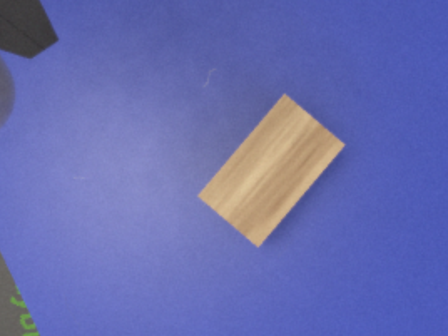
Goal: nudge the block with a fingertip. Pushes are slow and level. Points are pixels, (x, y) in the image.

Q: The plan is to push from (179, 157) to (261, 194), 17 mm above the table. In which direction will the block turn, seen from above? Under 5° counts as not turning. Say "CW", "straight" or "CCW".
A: CCW
